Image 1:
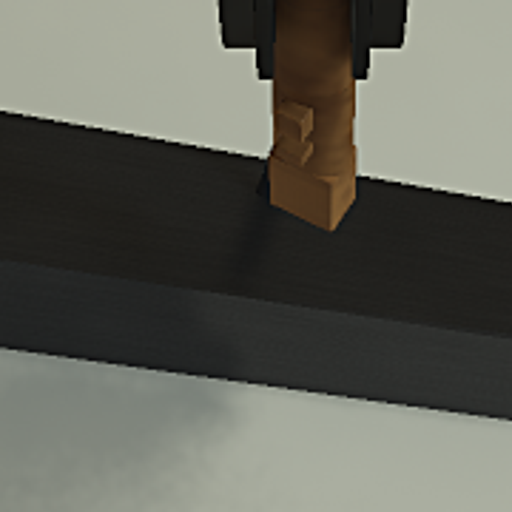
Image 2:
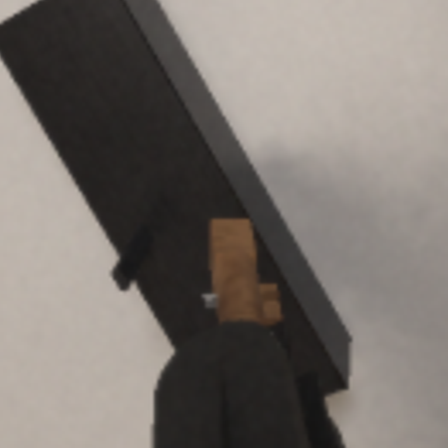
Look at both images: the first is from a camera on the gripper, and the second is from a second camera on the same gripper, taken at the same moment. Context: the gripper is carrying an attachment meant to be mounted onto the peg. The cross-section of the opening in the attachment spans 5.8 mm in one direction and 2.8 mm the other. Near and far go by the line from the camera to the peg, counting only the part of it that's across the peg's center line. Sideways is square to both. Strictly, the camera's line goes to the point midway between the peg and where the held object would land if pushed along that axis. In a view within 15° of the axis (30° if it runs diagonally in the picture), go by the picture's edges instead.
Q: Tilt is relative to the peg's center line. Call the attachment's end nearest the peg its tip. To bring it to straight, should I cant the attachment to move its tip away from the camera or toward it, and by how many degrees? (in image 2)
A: Tip away from the camera, 4°

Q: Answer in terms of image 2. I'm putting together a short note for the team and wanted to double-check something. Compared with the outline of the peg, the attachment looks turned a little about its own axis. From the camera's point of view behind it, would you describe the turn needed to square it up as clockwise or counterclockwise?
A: Counterclockwise

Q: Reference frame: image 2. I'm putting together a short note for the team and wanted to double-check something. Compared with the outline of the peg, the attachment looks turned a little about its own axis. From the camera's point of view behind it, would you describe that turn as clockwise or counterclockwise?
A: Clockwise

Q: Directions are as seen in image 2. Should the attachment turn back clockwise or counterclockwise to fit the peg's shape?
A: counterclockwise

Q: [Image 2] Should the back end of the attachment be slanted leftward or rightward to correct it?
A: It should be slanted leftward.

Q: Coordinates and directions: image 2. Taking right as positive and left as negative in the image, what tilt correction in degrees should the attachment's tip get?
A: 16°

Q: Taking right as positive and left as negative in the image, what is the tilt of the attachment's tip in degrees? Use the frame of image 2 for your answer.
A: -16°

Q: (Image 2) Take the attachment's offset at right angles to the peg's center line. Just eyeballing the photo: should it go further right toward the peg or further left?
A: It should go further left.

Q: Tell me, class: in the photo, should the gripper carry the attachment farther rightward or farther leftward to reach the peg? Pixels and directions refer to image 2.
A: It should carry it farther leftward.

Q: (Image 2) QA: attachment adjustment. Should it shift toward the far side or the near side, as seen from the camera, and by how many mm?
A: Far side, 21 mm

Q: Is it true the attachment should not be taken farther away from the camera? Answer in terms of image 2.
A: No

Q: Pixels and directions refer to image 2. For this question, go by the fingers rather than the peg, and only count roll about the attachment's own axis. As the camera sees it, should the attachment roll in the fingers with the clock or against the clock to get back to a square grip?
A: against the clock
